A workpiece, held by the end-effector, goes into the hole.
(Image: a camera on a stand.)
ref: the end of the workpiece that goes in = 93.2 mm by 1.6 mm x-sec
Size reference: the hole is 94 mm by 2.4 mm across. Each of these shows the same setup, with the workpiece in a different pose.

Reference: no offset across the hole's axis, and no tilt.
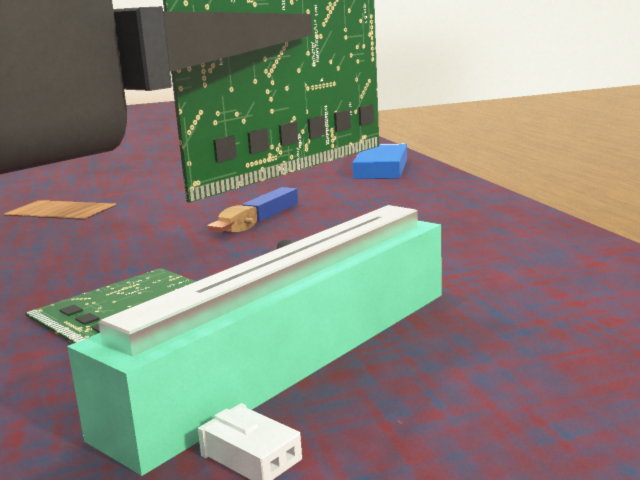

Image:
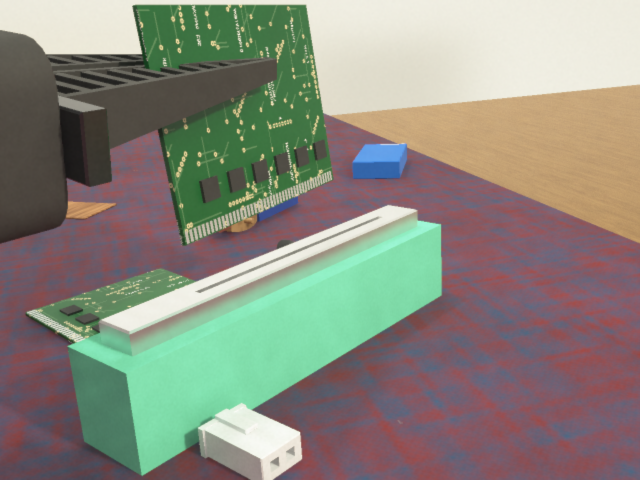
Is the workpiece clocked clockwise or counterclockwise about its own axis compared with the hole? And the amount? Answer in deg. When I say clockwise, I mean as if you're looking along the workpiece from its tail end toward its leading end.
Counterclockwise, 13°

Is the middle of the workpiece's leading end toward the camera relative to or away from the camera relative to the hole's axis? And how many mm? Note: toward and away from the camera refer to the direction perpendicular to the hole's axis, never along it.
Toward, 1.2 mm

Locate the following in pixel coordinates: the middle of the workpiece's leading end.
(269, 207)

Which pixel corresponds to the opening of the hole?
(301, 249)

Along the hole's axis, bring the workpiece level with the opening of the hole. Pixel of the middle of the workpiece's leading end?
(273, 252)

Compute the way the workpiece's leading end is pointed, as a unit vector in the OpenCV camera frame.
[0.16, 0.96, 0.22]

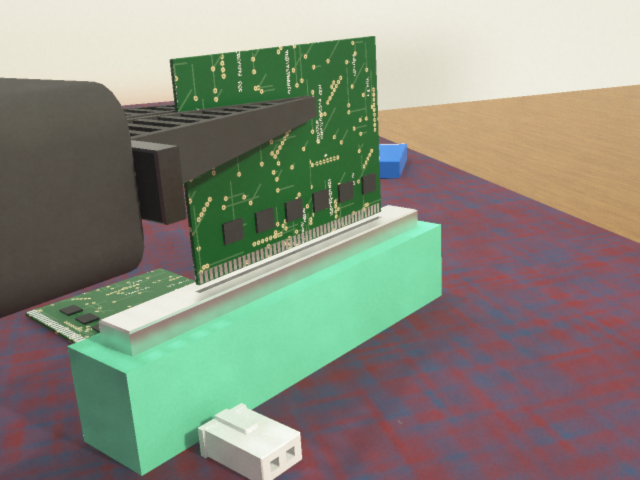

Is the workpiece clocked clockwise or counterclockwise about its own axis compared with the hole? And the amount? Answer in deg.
0°

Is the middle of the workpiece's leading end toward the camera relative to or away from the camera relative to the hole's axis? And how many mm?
Away, 0.1 mm

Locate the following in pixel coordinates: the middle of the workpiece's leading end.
(300, 243)

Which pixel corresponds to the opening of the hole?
(301, 249)

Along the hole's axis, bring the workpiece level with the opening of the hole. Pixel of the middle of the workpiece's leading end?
(300, 249)

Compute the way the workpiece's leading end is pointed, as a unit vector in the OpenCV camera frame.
[0.05, 0.95, 0.30]

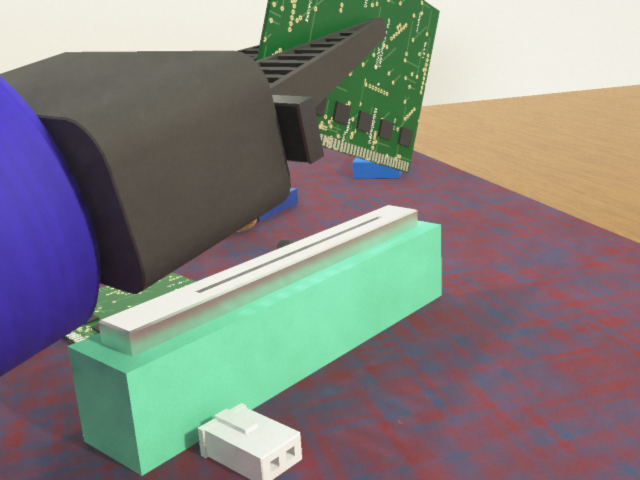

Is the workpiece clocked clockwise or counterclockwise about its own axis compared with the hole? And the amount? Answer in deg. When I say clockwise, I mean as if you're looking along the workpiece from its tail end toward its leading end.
0°

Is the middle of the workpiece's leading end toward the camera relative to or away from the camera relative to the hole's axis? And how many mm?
Away, 17.6 mm

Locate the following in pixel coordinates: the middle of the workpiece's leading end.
(337, 151)

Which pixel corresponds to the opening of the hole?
(301, 249)

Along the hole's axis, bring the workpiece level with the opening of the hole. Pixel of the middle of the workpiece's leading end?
(341, 232)

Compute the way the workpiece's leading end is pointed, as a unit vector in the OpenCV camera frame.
[-0.19, 0.98, 0.02]

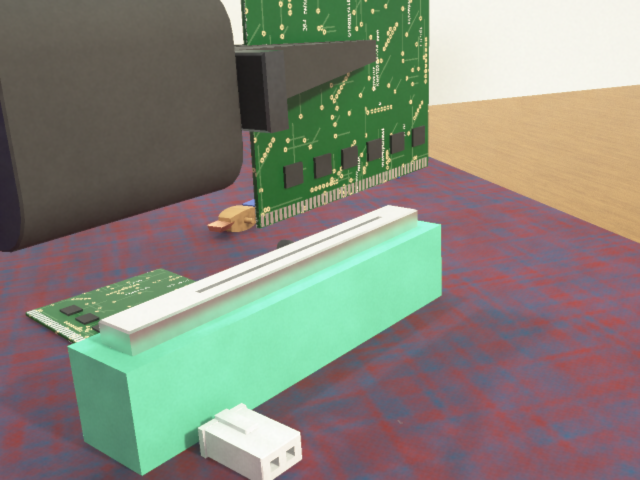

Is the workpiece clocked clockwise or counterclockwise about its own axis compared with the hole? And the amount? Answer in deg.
Counterclockwise, 1°

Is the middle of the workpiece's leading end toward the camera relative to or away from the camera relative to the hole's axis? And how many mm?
Away, 0.6 mm

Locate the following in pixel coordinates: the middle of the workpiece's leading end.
(353, 193)

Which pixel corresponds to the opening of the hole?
(301, 249)

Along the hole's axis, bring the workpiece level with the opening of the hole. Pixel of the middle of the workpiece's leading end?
(355, 245)

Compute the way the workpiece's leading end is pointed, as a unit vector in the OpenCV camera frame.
[0.03, 0.95, 0.32]

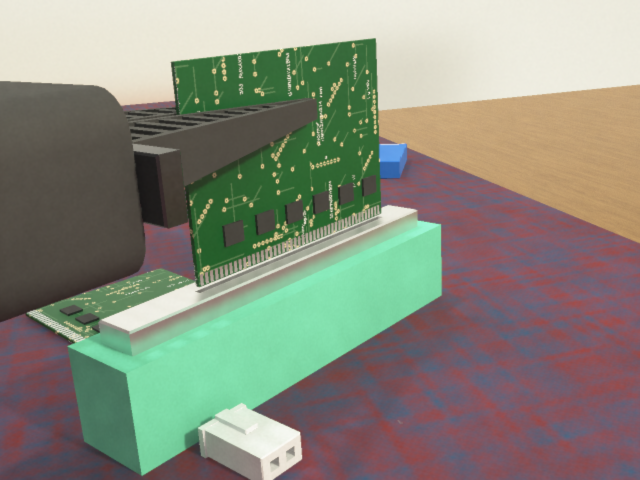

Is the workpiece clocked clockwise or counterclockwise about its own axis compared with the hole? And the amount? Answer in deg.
0°

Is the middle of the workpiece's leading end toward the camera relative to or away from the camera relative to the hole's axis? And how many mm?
Away, 0.3 mm

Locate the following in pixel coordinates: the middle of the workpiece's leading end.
(300, 245)

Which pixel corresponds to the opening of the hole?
(301, 249)

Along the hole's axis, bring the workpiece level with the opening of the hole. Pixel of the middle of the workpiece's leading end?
(300, 249)

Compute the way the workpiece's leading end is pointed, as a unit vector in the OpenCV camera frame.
[0.05, 0.95, 0.30]

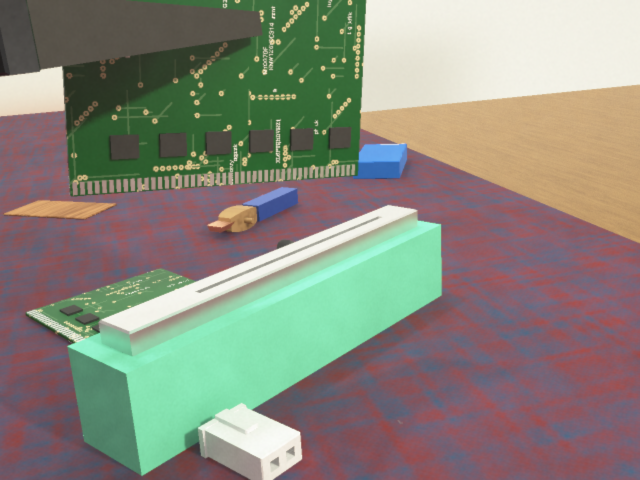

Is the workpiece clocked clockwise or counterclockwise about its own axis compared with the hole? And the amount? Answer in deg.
Clockwise, 21°

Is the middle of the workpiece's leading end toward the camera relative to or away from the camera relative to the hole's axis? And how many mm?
Toward, 21.1 mm

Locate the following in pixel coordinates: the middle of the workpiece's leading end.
(227, 184)

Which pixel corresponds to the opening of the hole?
(301, 249)

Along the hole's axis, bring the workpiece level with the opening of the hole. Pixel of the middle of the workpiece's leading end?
(236, 275)

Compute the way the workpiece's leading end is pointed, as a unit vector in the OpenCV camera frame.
[-0.04, 0.96, 0.27]

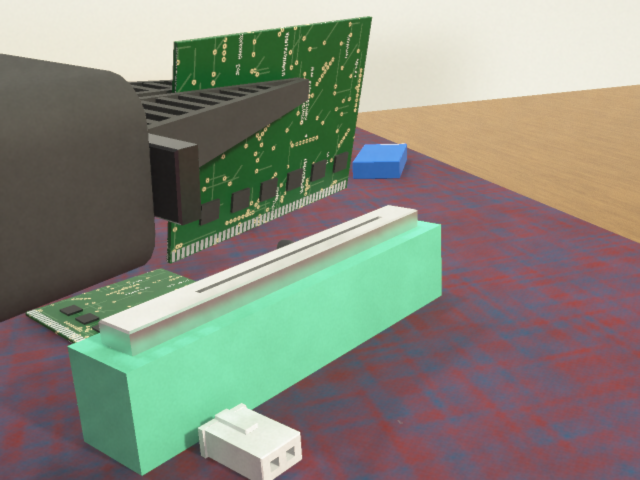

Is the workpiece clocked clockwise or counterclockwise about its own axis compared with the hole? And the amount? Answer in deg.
Counterclockwise, 4°

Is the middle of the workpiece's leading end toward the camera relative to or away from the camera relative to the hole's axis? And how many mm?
Away, 5.0 mm

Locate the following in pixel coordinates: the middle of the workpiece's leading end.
(268, 220)

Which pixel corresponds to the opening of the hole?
(301, 249)

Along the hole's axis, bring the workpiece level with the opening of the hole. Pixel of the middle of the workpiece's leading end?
(270, 247)

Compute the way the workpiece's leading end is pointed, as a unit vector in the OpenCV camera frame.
[-0.13, 0.88, 0.45]
